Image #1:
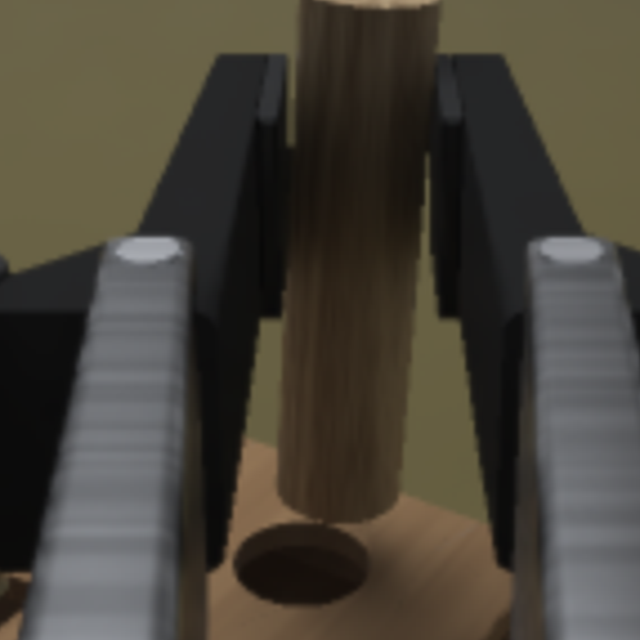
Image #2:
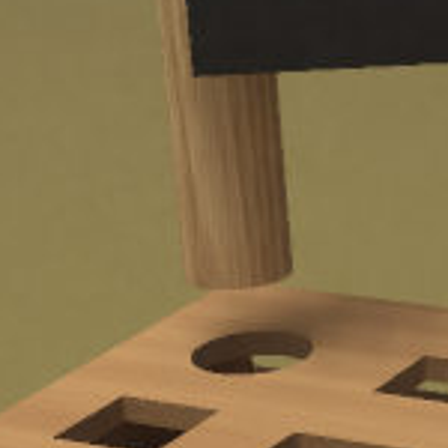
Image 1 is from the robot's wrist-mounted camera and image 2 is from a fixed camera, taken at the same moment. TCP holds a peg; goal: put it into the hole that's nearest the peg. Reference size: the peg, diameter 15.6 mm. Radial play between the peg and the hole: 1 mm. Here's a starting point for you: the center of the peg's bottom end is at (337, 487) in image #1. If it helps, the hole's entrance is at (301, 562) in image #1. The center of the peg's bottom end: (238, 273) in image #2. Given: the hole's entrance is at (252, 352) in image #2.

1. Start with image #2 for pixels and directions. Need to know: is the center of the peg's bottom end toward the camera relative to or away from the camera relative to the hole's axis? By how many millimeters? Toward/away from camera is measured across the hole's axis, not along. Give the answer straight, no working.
4 mm away

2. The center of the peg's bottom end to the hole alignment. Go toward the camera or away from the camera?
Toward

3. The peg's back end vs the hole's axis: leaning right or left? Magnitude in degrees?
0.2° right
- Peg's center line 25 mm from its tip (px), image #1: (349, 309)
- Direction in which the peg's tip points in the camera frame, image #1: [-0.06, 0.93, 0.36]
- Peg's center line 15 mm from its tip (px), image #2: (229, 172)
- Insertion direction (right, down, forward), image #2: [0.05, 0.95, 0.32]
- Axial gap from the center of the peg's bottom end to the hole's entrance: 11 mm
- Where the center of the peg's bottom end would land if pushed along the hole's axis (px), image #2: (244, 342)
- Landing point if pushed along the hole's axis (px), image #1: (335, 557)
